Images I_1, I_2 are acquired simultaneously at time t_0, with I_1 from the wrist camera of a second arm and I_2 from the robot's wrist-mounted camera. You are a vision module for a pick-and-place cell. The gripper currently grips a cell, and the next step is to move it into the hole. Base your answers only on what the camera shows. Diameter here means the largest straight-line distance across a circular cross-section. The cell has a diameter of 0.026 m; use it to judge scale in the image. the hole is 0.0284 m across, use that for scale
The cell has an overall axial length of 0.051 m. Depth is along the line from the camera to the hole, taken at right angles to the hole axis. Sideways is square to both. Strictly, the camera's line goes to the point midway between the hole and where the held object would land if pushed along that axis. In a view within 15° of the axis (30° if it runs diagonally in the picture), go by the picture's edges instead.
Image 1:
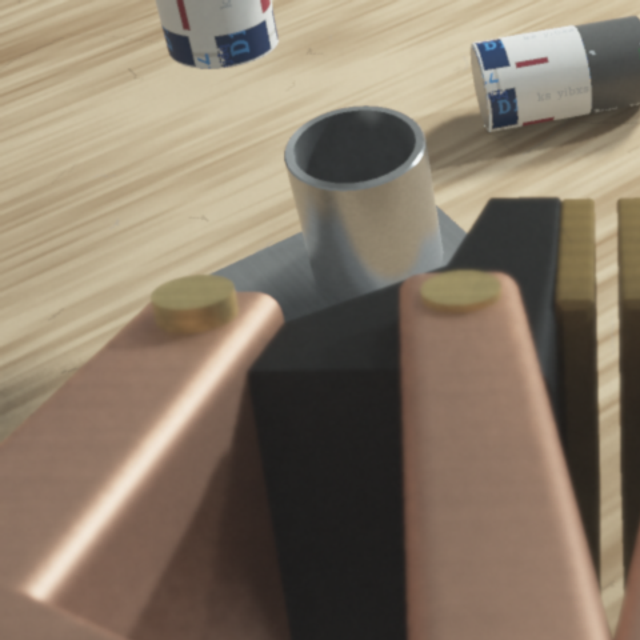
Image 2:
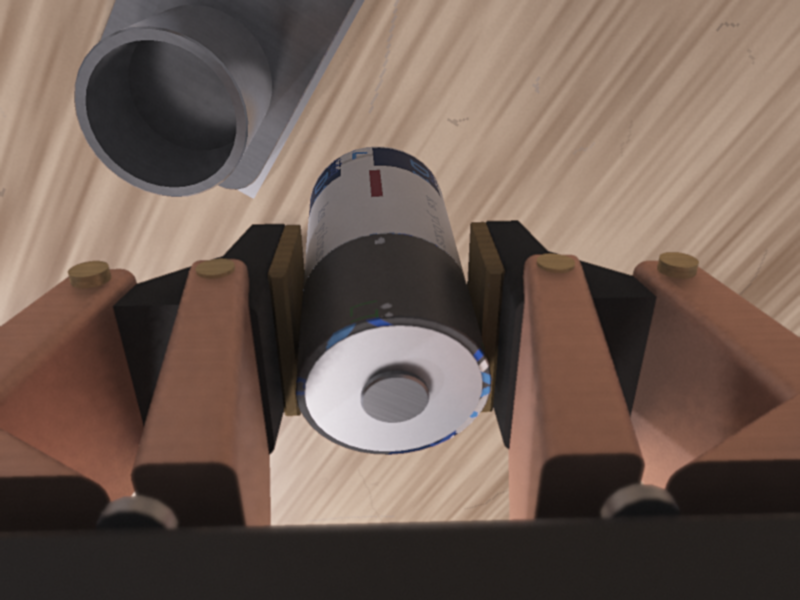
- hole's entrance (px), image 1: (354, 145)
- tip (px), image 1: (224, 45)
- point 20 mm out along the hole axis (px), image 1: (340, 72)
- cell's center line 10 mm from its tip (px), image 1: (215, 6)
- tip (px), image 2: (376, 208)
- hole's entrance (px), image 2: (162, 118)
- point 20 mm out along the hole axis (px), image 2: (127, 150)
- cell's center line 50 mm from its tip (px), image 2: (394, 393)
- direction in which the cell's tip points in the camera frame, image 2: [-0.08, -0.61, 0.79]
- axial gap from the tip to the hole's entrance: 10 mm
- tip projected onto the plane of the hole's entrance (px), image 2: (376, 189)
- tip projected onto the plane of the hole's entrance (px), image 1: (233, 79)

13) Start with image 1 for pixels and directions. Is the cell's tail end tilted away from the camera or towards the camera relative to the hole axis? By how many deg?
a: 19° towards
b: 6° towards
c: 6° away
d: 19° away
c

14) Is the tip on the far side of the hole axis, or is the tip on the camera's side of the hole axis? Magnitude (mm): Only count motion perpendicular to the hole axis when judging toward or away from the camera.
far side, 37 mm

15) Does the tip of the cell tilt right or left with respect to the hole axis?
left

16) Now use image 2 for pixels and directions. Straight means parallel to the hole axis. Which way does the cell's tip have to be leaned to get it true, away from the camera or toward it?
Away

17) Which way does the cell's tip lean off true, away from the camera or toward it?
Toward

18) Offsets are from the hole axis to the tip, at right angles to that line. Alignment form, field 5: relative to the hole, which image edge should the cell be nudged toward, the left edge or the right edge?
Left edge

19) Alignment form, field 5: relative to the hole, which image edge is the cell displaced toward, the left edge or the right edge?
Right edge
